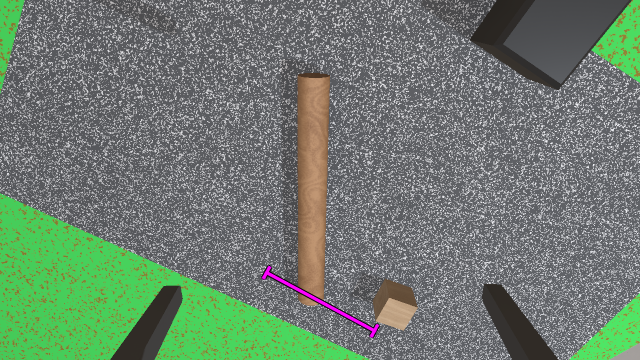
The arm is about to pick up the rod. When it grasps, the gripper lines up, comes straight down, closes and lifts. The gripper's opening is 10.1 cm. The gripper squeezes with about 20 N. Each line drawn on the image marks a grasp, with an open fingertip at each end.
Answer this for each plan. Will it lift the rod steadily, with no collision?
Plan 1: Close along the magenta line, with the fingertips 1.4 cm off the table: No.
